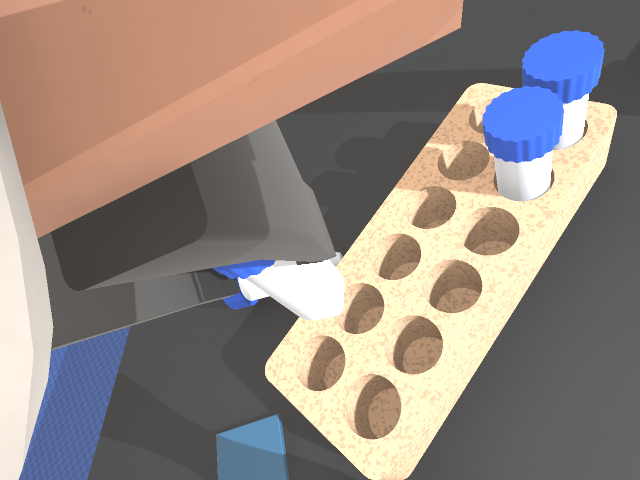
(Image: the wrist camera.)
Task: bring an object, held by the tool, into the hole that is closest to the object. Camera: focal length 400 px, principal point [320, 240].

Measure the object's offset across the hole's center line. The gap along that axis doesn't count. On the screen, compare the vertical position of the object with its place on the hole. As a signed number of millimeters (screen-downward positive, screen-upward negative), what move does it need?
-12.0 mm
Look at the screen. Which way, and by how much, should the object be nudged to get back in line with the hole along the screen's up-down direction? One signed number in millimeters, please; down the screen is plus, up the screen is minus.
-12.0 mm
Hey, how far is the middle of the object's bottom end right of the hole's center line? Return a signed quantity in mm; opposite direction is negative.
0.1
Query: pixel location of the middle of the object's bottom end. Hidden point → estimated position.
[336, 309]
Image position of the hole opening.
[358, 307]
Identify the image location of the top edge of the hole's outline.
[357, 283]
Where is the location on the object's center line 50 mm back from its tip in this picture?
[285, 263]
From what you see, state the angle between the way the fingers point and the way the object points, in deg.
29 deg
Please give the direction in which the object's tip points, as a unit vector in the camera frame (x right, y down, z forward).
[0.41, 0.47, 0.78]
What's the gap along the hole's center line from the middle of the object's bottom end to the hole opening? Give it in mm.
31.8 mm
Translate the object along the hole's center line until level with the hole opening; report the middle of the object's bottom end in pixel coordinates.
[359, 329]
